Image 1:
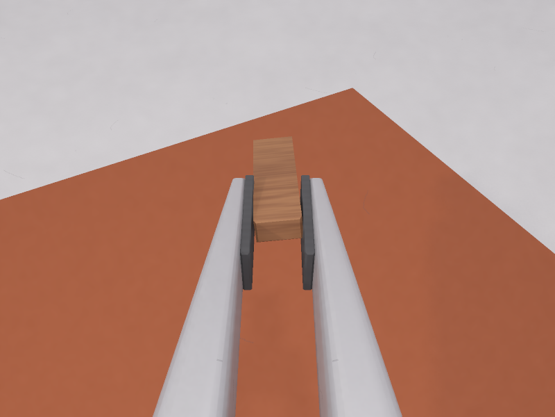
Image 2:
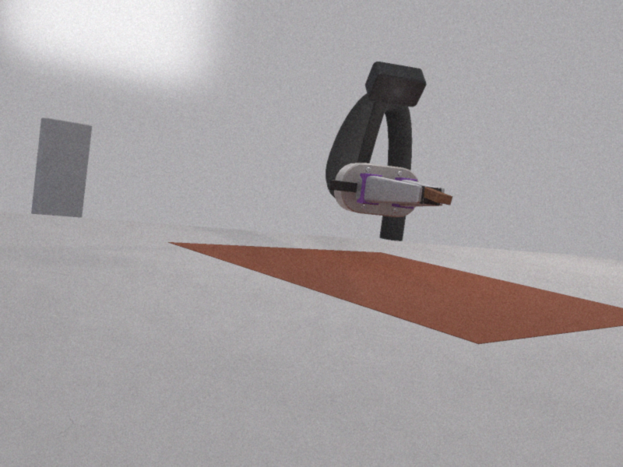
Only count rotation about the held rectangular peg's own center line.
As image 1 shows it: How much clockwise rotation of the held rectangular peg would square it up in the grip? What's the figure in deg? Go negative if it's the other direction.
5

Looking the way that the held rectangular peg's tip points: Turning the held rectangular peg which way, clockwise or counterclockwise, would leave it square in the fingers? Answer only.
clockwise

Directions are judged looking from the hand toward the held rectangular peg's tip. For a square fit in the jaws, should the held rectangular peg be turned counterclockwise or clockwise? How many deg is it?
clockwise, 5 degrees

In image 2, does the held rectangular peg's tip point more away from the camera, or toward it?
toward
